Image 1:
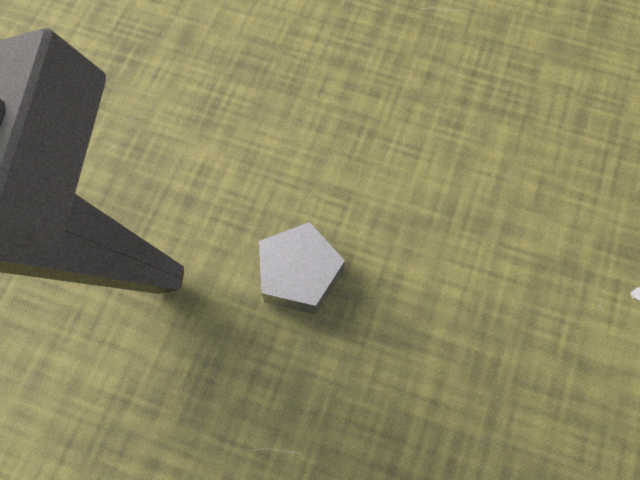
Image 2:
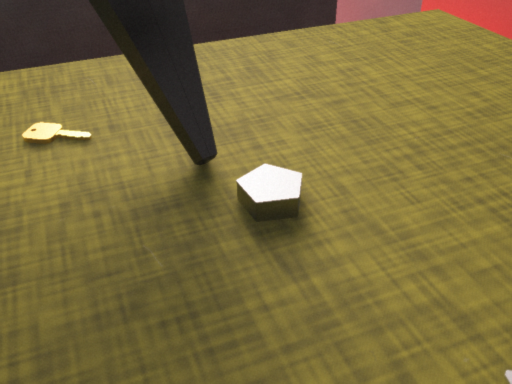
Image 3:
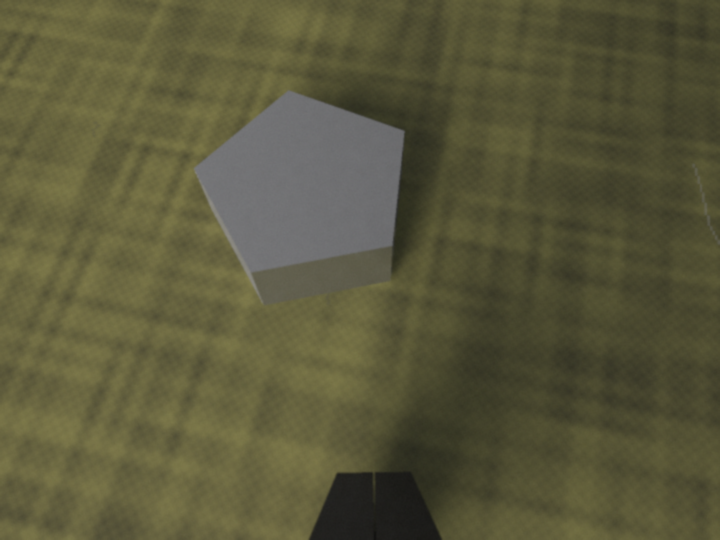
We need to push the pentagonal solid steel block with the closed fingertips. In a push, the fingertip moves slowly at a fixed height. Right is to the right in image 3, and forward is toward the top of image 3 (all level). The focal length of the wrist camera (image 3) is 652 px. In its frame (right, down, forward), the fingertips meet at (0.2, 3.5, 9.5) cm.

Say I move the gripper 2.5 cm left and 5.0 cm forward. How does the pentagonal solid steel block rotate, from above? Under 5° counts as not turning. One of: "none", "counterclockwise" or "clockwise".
clockwise

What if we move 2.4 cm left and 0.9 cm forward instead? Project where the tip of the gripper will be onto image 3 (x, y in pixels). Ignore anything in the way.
(215, 446)

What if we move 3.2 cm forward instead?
(372, 304)
